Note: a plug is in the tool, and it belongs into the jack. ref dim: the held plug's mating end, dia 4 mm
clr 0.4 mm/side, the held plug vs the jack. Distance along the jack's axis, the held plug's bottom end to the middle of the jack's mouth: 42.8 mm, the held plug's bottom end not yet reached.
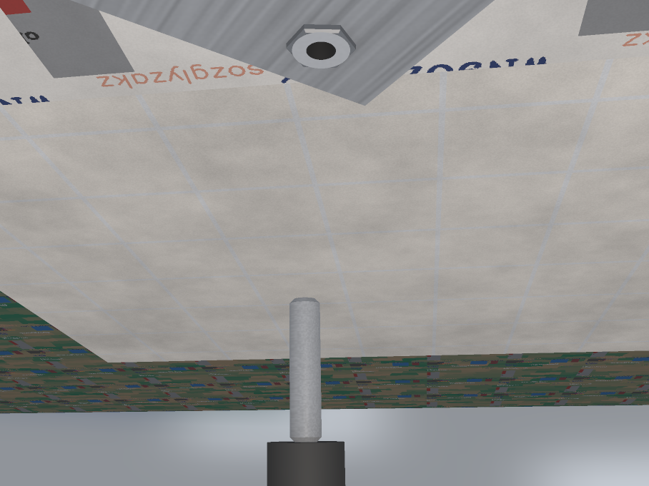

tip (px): (304, 299)
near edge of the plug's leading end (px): (304, 297)
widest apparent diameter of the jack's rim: 30 px
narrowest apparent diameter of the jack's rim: 18 px
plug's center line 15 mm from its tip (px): (305, 417)
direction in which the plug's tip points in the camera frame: [-0.01, -0.96, 0.26]
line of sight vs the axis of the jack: 53 degrees
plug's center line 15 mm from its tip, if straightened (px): (302, 415)
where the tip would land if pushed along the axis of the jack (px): (308, 36)
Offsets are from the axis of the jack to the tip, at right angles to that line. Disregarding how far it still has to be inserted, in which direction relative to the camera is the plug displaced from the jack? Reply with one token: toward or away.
toward
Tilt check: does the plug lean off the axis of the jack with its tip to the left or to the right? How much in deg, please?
1 degree left
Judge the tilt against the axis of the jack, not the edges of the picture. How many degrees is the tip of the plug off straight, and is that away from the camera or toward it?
10°, toward the camera
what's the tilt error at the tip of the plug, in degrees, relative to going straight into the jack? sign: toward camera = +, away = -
+10°
